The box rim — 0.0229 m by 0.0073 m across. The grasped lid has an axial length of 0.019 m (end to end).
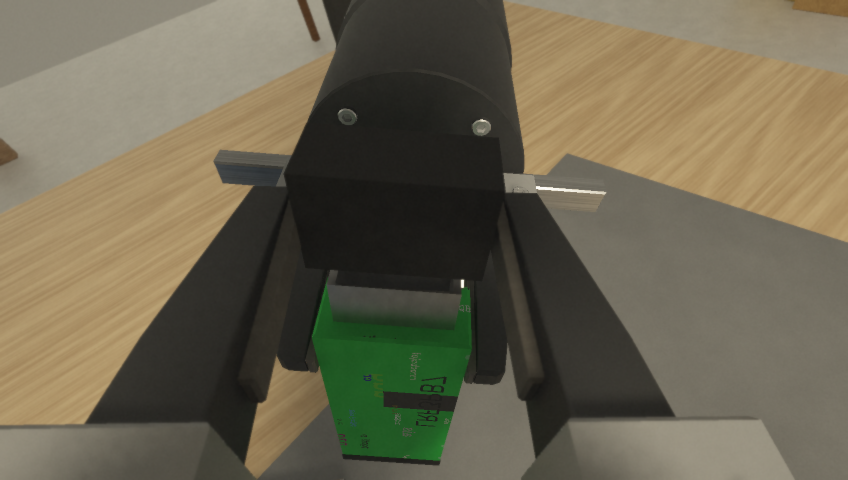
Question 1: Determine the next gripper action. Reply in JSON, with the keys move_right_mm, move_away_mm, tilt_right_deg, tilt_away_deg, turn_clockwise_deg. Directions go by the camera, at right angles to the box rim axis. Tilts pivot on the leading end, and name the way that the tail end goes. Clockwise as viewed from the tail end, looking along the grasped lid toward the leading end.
{"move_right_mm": -0.1, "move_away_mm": 0.1, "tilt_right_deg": 0, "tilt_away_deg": 0, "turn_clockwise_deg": 0}
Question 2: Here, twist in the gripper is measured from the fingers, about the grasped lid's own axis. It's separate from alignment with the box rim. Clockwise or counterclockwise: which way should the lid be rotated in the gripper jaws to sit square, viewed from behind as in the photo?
Counterclockwise
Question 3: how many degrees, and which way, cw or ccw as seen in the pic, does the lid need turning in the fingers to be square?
5° ccw
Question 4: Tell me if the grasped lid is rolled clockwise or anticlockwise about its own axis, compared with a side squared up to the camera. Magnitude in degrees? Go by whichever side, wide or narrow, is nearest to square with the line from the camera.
Clockwise, 5°
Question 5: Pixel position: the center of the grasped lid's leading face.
(397, 247)
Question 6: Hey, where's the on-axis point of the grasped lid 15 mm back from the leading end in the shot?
(398, 175)
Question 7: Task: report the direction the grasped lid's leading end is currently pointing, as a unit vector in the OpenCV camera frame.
[-0.06, 0.68, 0.73]
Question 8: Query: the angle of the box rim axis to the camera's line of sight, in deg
38°
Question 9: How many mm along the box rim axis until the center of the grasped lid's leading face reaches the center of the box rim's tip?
7 mm
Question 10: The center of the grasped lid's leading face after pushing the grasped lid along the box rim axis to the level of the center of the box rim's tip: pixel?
(397, 273)
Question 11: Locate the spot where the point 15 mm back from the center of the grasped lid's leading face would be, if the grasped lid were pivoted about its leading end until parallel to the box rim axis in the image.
(398, 175)
